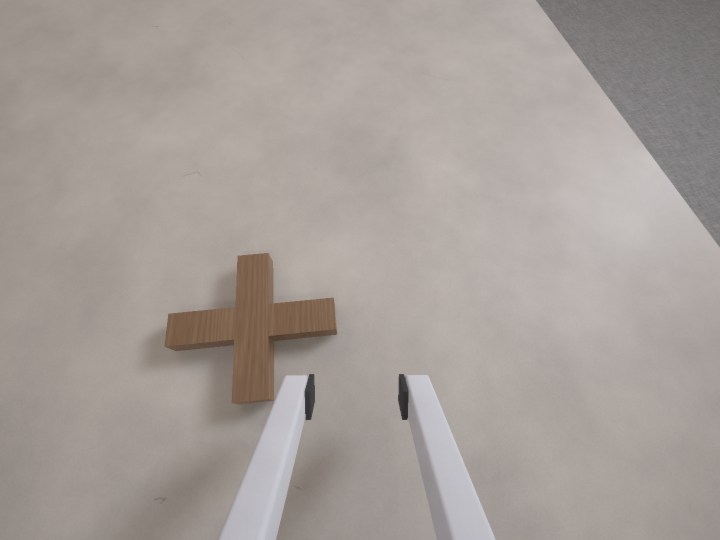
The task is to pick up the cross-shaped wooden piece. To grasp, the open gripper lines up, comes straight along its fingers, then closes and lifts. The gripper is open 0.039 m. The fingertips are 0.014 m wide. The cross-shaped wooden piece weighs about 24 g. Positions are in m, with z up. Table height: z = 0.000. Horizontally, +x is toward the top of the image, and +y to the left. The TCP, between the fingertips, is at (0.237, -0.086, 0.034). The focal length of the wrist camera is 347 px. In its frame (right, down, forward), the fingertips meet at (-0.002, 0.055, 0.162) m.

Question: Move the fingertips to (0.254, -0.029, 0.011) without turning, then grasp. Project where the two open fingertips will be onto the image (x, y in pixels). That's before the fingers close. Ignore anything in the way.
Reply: (216, 359) and (288, 359)

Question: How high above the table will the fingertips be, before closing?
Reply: 0.011 m

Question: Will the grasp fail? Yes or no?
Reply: No

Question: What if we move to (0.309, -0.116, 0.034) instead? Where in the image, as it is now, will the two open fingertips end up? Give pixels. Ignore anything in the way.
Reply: (374, 250) and (445, 250)

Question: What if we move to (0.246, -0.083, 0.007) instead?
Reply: (315, 375) and (386, 375)

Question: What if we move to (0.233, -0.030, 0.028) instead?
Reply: (198, 398) and (280, 398)
